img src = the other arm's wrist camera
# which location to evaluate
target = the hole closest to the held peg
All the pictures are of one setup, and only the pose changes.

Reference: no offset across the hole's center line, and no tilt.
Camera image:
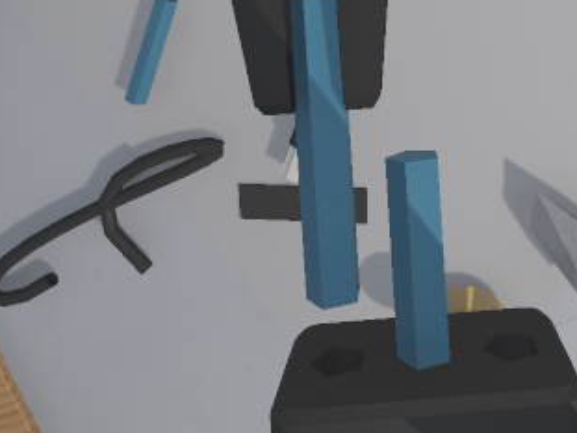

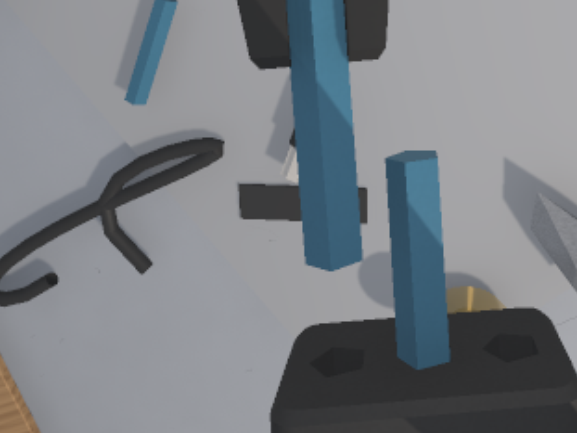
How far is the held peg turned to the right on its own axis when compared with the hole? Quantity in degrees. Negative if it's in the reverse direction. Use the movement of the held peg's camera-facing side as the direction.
16

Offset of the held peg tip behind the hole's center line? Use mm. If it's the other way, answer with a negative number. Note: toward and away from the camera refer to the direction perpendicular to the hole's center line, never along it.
-4.4

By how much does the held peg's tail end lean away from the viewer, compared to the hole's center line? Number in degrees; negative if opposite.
-3

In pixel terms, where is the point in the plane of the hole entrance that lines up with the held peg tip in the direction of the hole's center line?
[342, 374]

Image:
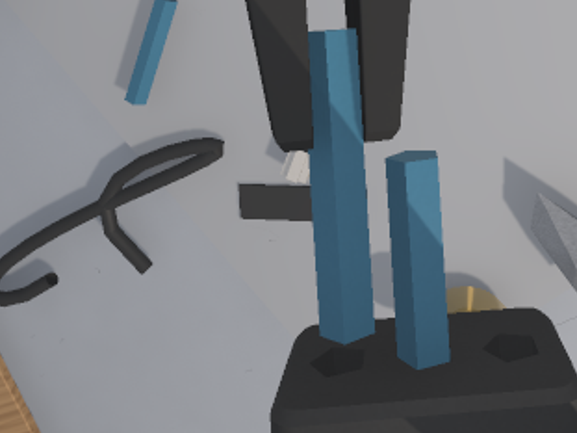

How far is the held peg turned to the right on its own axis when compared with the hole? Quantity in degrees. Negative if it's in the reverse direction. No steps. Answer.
15

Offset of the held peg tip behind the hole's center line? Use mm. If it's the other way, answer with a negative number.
-0.4

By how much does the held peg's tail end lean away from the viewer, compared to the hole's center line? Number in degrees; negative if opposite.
0

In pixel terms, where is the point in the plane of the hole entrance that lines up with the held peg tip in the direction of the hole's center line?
[350, 360]
